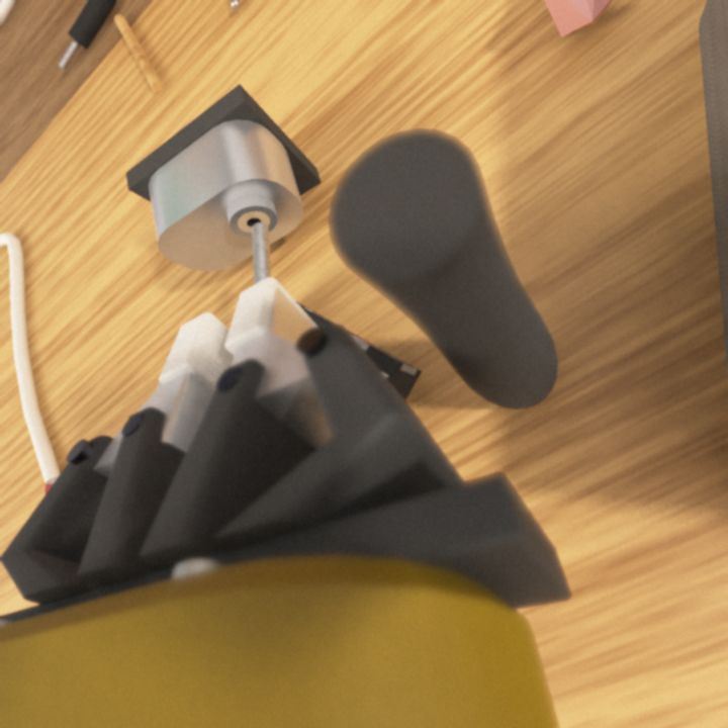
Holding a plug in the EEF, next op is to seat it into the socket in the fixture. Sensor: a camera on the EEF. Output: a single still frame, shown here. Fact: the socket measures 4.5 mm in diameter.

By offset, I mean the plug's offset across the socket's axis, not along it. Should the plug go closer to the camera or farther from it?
Farther

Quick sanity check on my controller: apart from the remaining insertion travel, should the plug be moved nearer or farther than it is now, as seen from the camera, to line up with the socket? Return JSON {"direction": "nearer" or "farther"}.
{"direction": "farther"}

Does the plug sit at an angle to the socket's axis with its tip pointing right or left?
right

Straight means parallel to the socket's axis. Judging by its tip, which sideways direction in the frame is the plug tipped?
Right
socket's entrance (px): [253, 222]
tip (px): [260, 226]
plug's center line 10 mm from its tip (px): [261, 261]
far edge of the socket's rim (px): [255, 227]
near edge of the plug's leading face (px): [259, 222]
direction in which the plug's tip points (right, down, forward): [-0.11, -0.95, 0.29]
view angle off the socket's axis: 52°
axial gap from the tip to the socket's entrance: 1.64 cm
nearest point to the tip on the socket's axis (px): [265, 267]
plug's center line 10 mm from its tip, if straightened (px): [268, 259]
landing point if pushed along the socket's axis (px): [247, 175]
